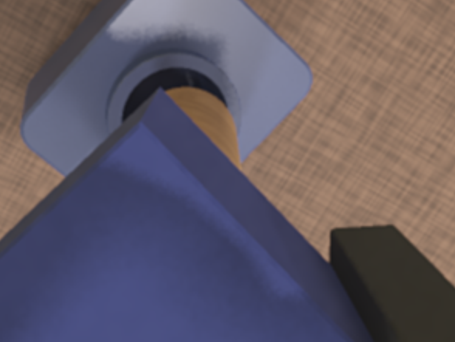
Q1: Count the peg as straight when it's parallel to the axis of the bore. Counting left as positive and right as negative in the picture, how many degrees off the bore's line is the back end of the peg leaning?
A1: 13°
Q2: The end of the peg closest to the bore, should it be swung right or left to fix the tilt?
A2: It should be swung left.
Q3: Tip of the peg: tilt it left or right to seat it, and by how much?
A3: Left by 13°
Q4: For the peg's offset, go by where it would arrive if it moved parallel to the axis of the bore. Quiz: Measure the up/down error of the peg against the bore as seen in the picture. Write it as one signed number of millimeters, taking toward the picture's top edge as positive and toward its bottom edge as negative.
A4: -4.1 mm
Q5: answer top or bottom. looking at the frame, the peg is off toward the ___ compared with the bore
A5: bottom
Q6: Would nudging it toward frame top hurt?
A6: No
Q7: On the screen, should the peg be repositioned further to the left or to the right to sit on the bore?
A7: It should be repositioned further to the left.
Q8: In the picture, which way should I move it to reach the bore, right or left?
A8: left
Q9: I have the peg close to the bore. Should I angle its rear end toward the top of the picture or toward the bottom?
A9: Bottom
